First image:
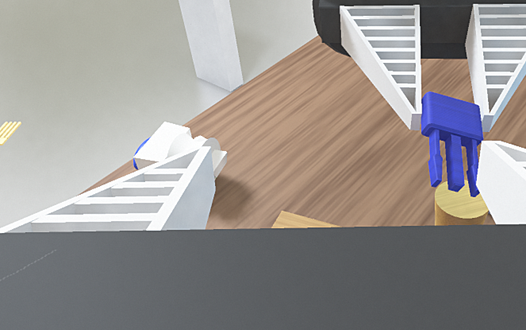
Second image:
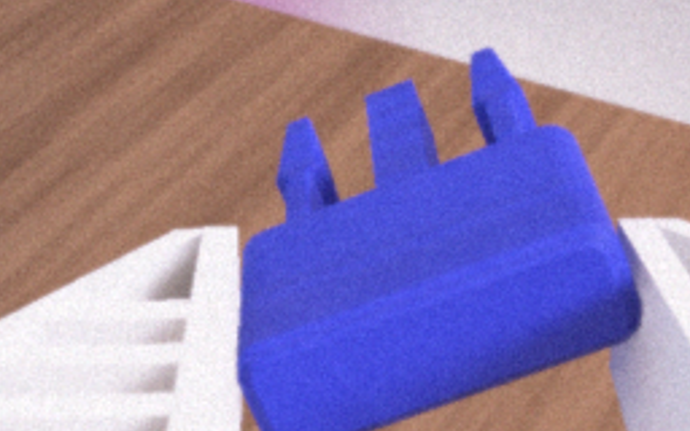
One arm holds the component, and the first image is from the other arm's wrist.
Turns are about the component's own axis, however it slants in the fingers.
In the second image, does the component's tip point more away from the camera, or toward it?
Away

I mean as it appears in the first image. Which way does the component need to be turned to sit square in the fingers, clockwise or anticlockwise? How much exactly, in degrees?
21° anticlockwise

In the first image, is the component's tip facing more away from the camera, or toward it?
Toward
